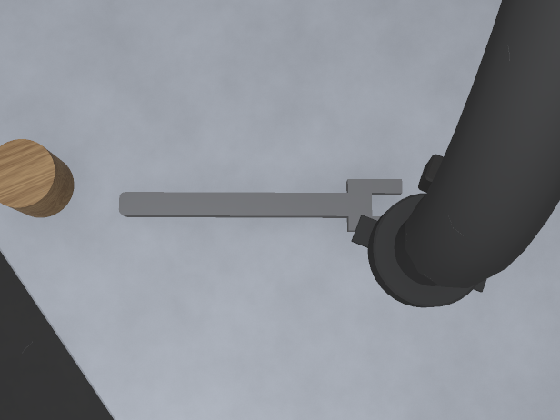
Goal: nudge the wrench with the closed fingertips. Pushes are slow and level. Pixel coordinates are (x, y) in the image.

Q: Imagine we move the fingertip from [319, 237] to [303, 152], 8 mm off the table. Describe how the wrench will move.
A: It slides, and turns counterclockwise by about 30° (seen from above).
